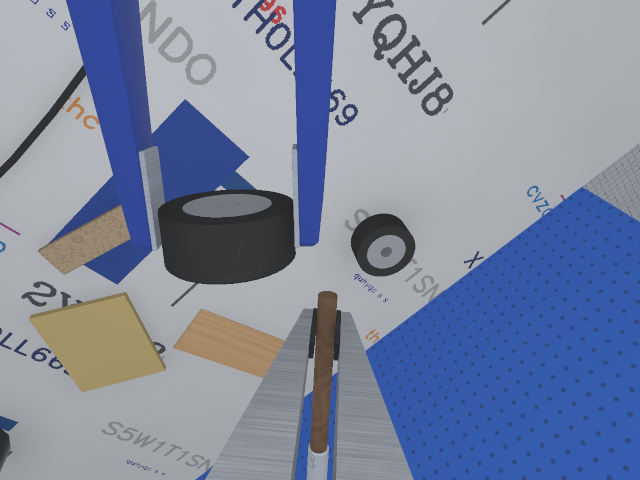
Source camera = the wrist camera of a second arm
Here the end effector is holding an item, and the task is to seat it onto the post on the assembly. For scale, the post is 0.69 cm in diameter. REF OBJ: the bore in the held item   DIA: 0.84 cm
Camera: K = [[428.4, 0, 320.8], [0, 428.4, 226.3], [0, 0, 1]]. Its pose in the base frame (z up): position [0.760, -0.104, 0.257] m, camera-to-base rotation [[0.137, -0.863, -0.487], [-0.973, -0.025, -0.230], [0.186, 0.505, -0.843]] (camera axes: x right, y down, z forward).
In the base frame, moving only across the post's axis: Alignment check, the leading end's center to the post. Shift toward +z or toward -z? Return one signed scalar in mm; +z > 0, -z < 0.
5.7
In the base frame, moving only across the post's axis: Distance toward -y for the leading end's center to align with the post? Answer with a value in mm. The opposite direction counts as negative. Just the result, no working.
32.6
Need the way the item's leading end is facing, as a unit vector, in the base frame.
[-0.97, -0.10, 0.22]
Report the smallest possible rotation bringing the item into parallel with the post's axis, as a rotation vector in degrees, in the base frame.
[-1, 0, -3]
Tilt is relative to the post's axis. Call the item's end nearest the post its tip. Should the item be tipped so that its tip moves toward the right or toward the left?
Its tip should move toward the left.
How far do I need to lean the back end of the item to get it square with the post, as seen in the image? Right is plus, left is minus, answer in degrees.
3°
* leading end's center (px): (232, 257)
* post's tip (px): (327, 295)
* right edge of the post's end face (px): (337, 295)
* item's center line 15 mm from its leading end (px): (228, 215)
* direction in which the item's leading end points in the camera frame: [0.01, 0.95, 0.31]
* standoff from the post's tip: 12.9 mm
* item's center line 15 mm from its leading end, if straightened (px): (231, 215)
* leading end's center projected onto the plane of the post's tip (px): (232, 292)
